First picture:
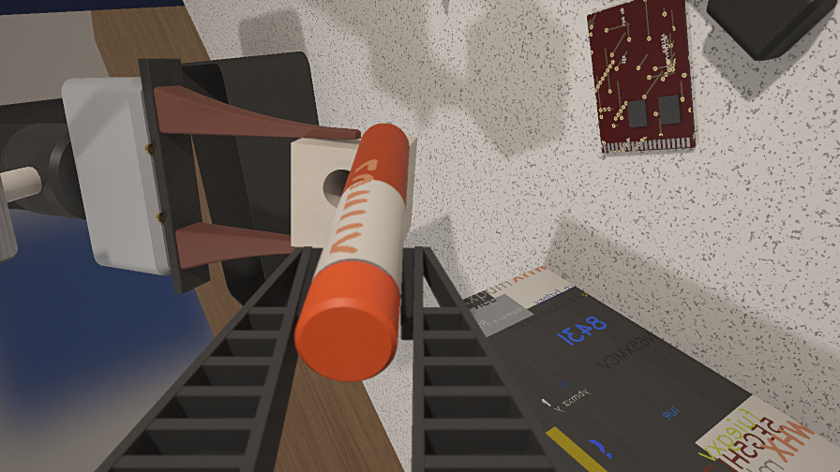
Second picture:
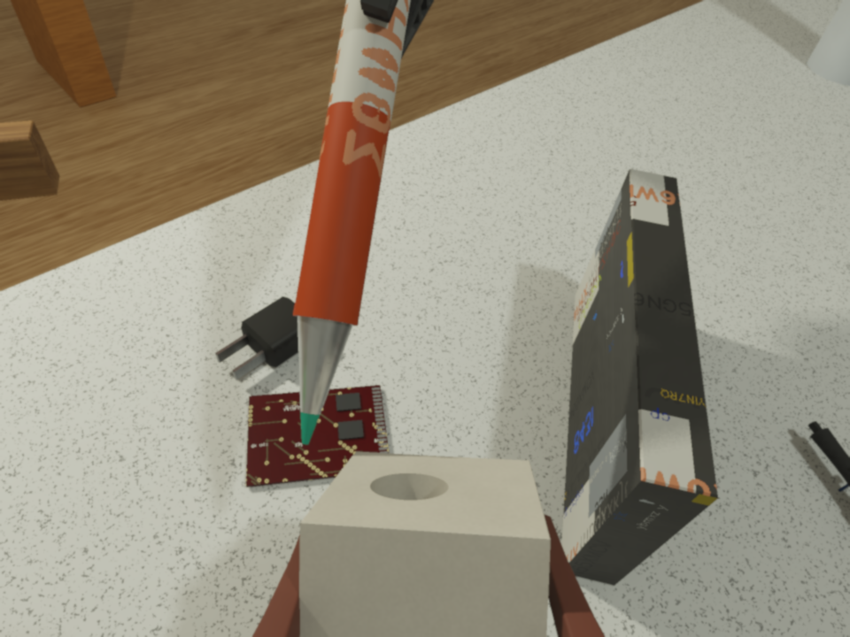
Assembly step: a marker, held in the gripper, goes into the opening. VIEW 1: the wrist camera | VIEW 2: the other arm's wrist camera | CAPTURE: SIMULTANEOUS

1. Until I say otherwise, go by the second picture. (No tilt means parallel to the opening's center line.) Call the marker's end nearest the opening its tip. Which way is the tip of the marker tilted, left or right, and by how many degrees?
Left, 8 degrees

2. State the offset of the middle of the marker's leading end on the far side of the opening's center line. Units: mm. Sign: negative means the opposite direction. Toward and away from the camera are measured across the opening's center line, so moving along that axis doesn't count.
+24.4

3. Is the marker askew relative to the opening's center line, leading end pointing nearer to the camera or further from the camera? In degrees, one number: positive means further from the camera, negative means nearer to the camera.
-6
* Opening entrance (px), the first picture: x=343, y=189
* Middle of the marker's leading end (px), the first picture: x=389, y=123
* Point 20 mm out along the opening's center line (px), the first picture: x=329, y=202
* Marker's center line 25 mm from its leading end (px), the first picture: x=385, y=141
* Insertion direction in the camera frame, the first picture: [0.13, -0.32, 0.94]
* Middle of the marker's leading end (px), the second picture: x=305, y=443
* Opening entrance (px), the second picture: x=409, y=485
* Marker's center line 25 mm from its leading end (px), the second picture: x=321, y=347
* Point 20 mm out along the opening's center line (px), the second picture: x=411, y=395
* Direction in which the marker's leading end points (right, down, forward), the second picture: [-0.15, 0.99, -0.07]
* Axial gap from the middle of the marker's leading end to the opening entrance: 2.9 mm
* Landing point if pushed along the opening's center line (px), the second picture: x=305, y=454
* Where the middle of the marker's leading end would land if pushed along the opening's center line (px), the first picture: x=390, y=122
